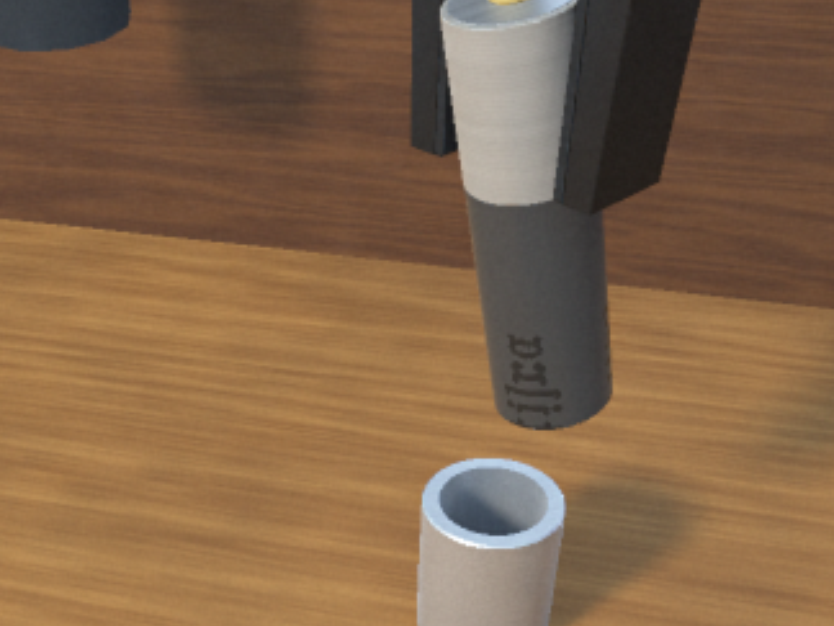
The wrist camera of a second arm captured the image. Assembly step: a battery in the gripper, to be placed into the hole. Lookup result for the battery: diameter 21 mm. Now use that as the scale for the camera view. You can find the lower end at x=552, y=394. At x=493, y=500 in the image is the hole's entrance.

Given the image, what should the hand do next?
Tilt the battery's top 10° right and 4° away from the camera, pivoting on its lower end. Shift the battery 8.8 mm left and 6.0 mm away from the camera. Then guide it straight in.
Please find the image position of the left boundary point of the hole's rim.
x=439, y=494
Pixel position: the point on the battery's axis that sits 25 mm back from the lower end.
x=541, y=274
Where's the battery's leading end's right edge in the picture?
x=612, y=391
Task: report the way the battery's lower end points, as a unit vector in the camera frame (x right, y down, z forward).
[0.22, 0.69, 0.69]
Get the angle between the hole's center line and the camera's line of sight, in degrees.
51
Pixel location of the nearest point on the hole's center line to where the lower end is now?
x=505, y=372
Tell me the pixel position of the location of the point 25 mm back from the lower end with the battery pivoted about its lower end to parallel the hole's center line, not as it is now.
x=569, y=268
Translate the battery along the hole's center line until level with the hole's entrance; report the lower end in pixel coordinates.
x=535, y=523
